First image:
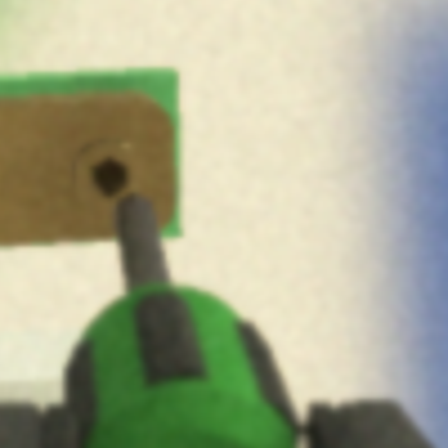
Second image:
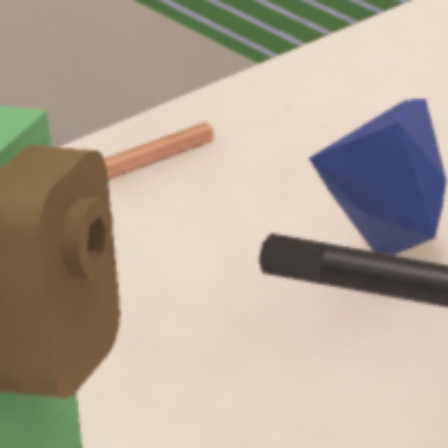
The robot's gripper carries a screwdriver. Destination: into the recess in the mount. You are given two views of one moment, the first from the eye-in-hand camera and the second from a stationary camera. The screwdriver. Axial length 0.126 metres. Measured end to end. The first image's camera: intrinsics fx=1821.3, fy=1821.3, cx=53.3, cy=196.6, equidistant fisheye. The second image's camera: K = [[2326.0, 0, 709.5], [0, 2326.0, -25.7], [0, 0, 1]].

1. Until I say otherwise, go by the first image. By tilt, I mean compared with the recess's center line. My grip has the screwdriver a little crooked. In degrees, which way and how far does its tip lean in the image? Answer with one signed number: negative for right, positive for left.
-6°
